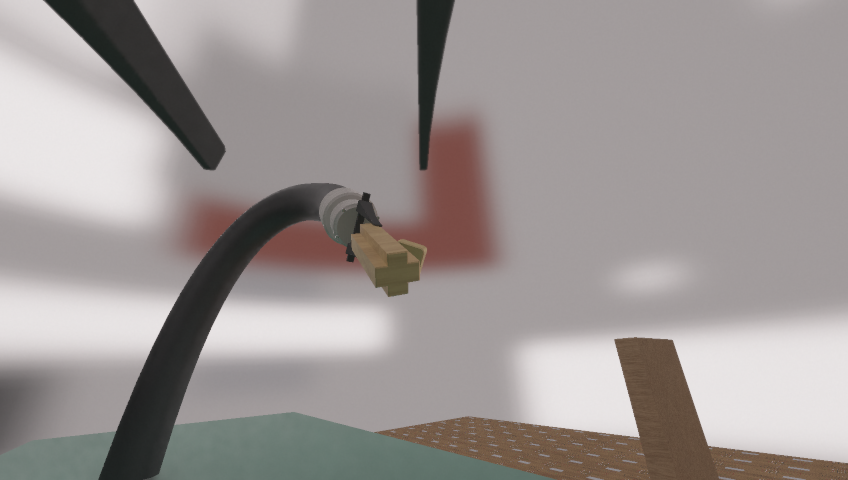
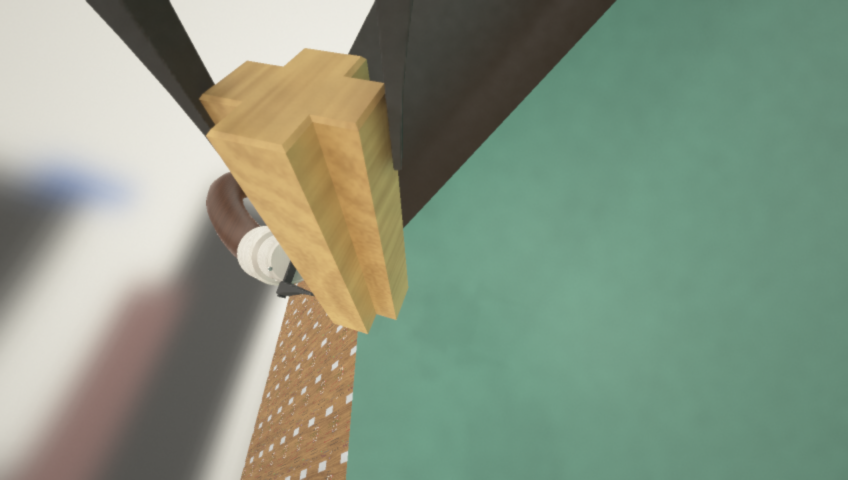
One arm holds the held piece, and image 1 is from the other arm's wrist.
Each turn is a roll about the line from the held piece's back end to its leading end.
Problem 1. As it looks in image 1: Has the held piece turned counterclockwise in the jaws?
Yes
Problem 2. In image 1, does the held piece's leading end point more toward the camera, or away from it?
Toward
